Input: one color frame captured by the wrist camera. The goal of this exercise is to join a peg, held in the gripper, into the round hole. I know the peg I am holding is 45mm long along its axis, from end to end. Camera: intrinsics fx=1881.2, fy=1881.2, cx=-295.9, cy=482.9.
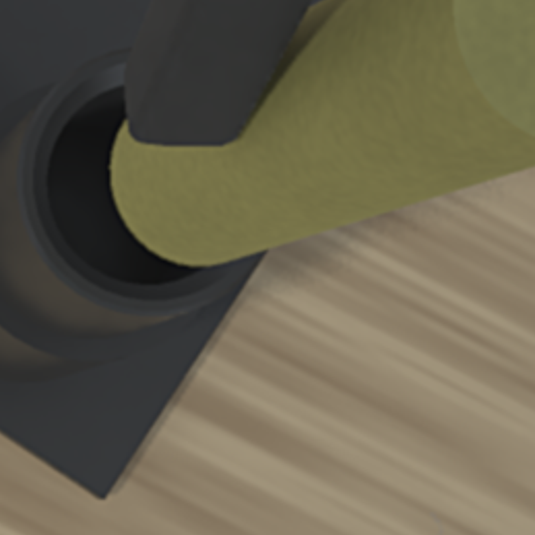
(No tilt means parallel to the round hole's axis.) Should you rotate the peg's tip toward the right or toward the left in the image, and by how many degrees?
Toward the right, 7.5°

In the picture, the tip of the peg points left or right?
left

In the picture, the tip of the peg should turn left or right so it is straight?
right

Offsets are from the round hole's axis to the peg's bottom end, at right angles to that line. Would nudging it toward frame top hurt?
No

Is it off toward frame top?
No

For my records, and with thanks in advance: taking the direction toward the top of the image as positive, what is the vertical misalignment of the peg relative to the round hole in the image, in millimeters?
-1.8 mm
